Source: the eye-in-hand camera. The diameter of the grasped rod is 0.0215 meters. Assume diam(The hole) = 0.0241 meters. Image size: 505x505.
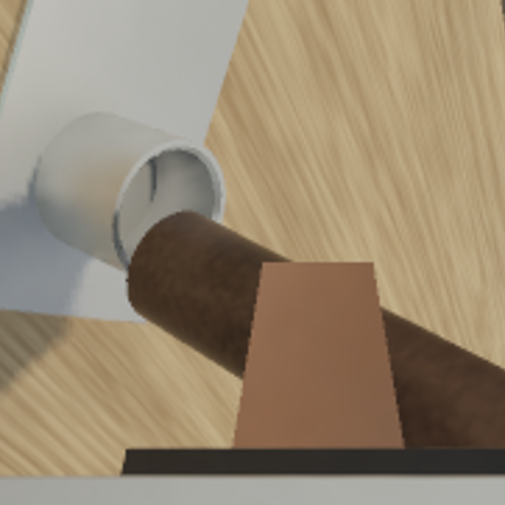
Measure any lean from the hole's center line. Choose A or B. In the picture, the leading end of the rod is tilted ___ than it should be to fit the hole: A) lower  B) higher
B
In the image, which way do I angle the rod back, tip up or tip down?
Tip down
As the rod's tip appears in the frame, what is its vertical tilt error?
Tip tilted up
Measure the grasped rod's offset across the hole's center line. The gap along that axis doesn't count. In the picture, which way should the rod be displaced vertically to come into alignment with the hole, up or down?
Up
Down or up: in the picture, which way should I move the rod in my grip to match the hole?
up
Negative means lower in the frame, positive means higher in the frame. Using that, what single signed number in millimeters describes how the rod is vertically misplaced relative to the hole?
-9 mm
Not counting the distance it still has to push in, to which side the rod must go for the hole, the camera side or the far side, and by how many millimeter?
To the far side, 4 mm.
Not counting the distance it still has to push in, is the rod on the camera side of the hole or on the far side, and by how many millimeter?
On the camera side, 4 mm.
